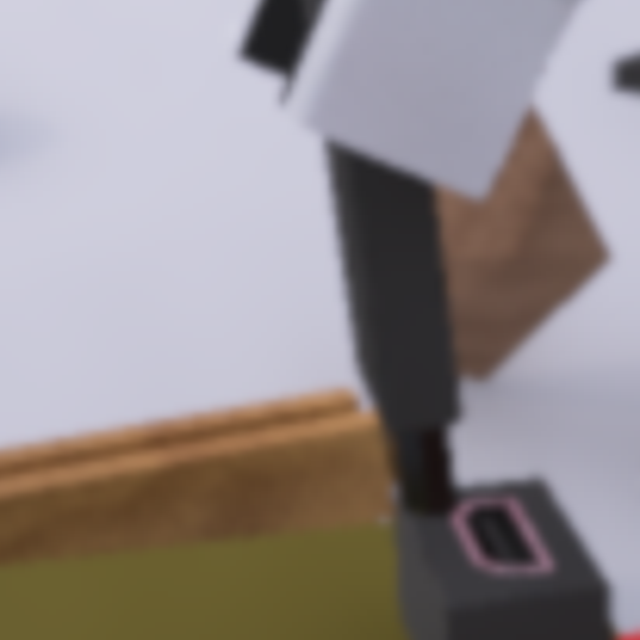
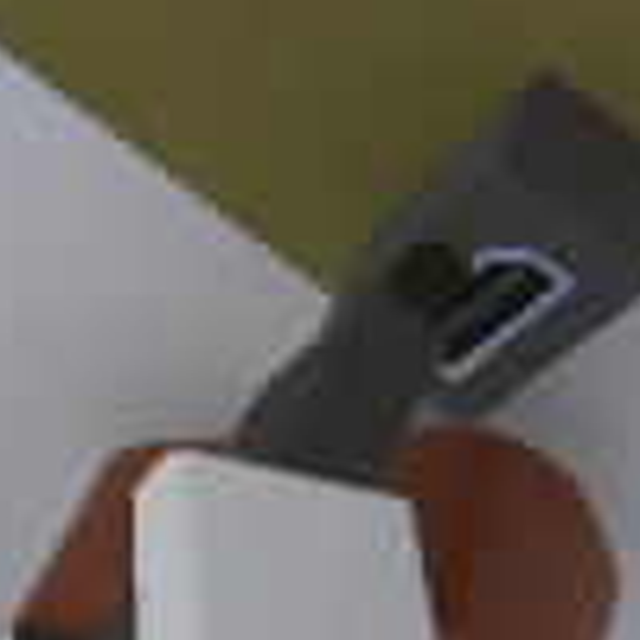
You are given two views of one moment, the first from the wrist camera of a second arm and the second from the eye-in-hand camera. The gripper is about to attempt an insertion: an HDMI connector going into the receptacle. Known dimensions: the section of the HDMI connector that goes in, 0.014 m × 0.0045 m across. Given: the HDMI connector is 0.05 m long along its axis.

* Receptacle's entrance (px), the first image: x=498, y=535
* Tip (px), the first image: x=420, y=487
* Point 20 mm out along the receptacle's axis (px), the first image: x=493, y=336
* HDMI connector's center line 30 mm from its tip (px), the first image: x=379, y=171
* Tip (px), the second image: x=399, y=292
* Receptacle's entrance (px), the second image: x=479, y=308
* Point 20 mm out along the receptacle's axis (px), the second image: x=404, y=486
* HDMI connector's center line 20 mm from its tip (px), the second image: x=297, y=460
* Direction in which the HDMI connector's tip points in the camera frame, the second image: [0.48, -0.55, 0.68]
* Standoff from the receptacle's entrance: 0.0053 m
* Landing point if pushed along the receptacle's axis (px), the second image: x=419, y=249
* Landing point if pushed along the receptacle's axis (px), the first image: x=423, y=538
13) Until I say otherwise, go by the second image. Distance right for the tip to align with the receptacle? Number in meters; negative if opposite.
0.0061
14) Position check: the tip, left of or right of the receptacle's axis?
Left
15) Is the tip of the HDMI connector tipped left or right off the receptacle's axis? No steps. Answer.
Right
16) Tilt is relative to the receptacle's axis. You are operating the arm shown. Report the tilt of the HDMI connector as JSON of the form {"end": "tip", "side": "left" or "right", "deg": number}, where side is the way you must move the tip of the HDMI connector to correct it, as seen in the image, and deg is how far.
{"end": "tip", "side": "left", "deg": 4}
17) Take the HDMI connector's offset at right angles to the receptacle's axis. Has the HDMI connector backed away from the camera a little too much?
No
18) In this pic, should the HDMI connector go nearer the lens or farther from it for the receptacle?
Farther
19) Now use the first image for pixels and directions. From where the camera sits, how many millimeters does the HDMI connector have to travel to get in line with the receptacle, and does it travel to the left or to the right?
7.0 mm, to the right
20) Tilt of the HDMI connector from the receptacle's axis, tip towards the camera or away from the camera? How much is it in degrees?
Away, 1°
